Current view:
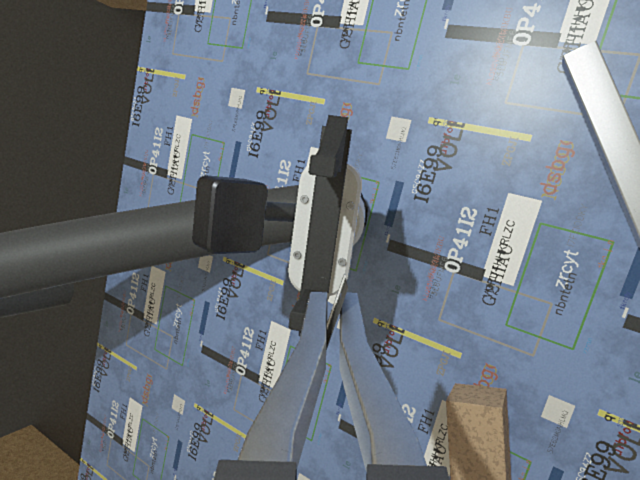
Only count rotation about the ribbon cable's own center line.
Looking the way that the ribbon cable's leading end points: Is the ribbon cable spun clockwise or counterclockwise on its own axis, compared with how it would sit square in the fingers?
Clockwise

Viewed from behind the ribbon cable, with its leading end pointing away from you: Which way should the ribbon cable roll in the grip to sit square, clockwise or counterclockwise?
Counterclockwise

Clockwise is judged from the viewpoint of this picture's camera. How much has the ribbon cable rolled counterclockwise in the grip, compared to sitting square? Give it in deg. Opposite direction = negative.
-18

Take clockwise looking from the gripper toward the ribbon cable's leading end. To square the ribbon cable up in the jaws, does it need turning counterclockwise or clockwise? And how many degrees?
18° counterclockwise
